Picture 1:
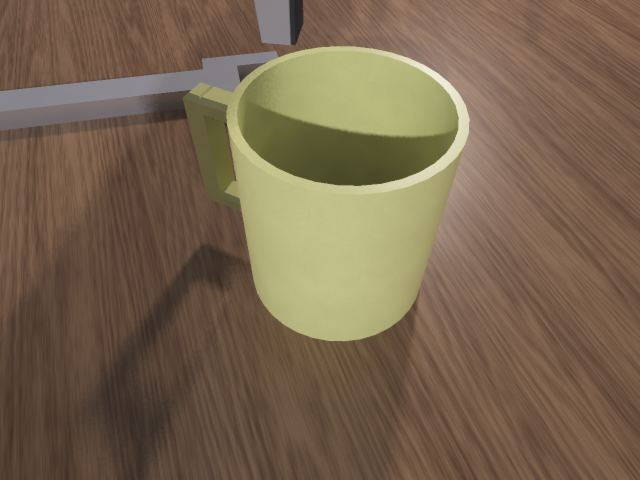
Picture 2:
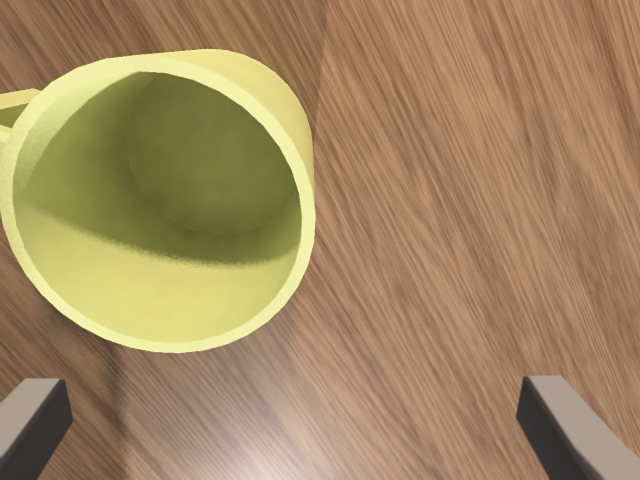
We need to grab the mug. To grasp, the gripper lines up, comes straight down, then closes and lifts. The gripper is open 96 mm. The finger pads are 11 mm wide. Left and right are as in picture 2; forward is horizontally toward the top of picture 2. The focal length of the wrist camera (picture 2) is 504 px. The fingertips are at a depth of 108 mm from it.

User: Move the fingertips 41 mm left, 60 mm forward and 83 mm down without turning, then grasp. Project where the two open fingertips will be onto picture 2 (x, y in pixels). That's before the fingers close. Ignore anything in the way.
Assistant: (20, 76) and (320, 78)

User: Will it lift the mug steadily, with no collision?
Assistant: No
